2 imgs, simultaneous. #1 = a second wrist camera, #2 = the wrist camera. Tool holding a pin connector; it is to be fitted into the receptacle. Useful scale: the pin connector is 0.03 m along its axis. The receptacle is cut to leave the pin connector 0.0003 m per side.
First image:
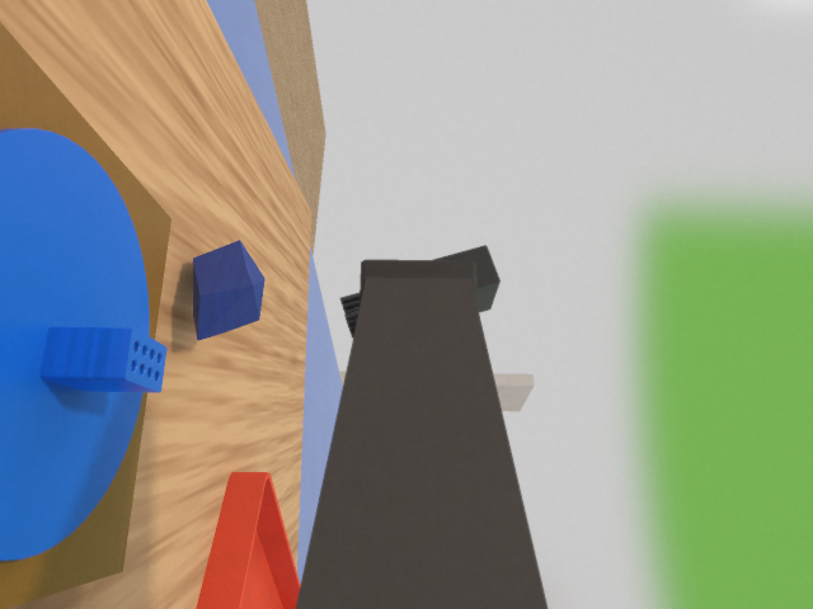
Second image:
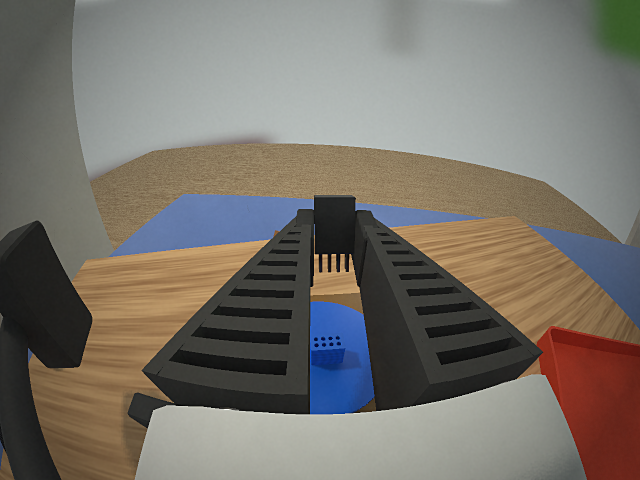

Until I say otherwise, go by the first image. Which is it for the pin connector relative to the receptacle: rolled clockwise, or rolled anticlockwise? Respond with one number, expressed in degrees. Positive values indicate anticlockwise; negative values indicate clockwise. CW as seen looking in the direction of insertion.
-4

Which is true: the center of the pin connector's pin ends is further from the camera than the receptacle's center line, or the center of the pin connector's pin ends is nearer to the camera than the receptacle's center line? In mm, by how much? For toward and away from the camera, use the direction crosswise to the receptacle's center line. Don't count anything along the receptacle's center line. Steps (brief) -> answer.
The first image: tip at [346, 318], receptacle at [147, 362]
The second image: tip at [333, 270], receptacle at [327, 341]
Let g be the gap along the axis, d the offset away from the first image's camera, and s the offset downward in the first image
s ≈ -8.8 mm
In the first image it looks 35.0 mm out along the axis: 0.92 g + 0.39 d + 0.02 s = 35.0
In the second image it looks 0.2 mm across the axis (right is positive): 0.92 d + 0.39 s = 0.2
Solving: g = 36.6 mm, d = 3.9 mm
Answer: Further, 3.9 mm

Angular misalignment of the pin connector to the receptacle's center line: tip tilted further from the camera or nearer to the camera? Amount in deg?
Nearer, 4°

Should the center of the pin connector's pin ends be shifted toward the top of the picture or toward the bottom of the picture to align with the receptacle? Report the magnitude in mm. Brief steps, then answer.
Tip at [346, 318], receptacle at [147, 362]
Gap along the axis ≈ 36.5 mm
Pushed straight in, it lands at [158, 315]
Its miss has a component of 46.3 px toward the top of the picture
Scale that way ≈ 5.24 px/mm
Offset = 46.3 / 5.24 = 8.8 mm
Answer: Down, 8.8 mm
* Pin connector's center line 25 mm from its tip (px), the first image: [467, 284]
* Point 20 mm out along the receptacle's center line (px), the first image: [254, 363]
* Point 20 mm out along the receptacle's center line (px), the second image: [329, 315]
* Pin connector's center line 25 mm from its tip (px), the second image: [334, 208]
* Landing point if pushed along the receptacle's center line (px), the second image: [329, 325]

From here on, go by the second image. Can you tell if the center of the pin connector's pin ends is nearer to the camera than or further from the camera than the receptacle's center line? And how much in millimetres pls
Further, 9.7 mm

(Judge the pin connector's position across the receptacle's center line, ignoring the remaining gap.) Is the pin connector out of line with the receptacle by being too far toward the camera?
No
